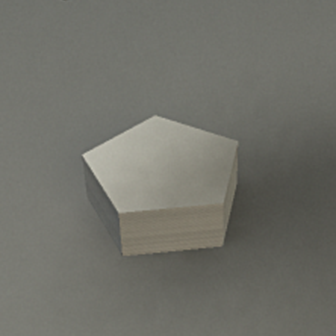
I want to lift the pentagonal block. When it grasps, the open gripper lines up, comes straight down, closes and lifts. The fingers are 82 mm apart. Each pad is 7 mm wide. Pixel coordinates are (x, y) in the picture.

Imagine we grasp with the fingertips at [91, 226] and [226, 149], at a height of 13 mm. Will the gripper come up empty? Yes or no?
No
